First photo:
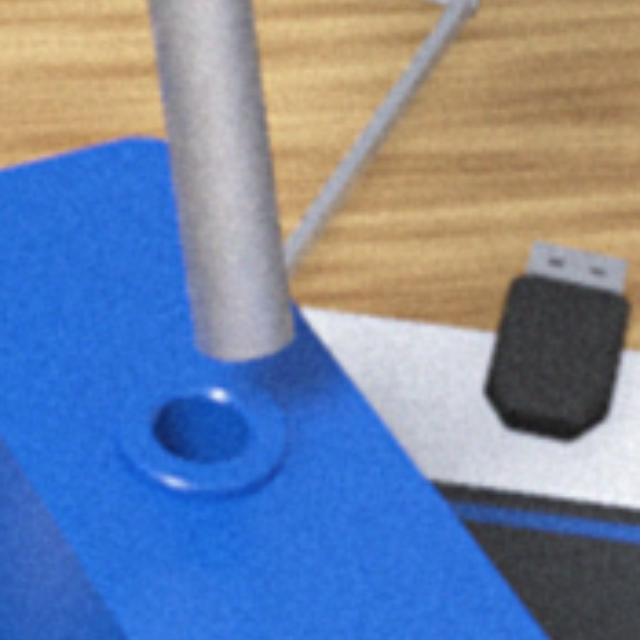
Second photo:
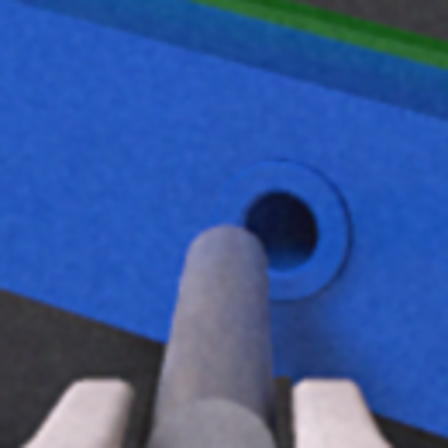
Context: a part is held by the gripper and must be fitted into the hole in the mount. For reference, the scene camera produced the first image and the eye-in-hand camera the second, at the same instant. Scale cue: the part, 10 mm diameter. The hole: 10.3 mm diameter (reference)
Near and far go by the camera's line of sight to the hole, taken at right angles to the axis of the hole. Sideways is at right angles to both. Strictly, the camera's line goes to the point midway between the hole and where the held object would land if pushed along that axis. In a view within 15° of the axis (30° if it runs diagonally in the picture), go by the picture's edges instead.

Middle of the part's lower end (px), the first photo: (245, 338)
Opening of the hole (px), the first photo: (202, 425)
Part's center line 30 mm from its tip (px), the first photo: (207, 59)
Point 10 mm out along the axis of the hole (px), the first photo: (212, 355)
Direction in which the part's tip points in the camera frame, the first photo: [0.17, 0.86, 0.48]
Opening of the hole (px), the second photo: (279, 232)
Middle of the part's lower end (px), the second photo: (226, 266)
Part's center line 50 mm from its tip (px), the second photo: (218, 373)
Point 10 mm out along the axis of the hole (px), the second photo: (250, 244)
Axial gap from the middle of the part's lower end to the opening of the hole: 12.8 mm
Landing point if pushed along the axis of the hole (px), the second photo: (264, 249)
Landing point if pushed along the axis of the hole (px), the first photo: (231, 427)

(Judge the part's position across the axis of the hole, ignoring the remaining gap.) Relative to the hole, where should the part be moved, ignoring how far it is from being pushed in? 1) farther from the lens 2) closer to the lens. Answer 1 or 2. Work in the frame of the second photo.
2

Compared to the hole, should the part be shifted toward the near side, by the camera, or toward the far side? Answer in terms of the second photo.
Toward the near side, 2.8 mm.

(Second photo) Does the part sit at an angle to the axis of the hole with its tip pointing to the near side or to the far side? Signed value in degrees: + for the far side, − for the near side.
19

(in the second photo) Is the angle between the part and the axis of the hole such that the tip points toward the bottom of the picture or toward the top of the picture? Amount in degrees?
Up, 10 degrees

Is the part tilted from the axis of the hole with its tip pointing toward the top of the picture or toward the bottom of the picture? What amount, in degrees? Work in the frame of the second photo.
Up, 10 degrees
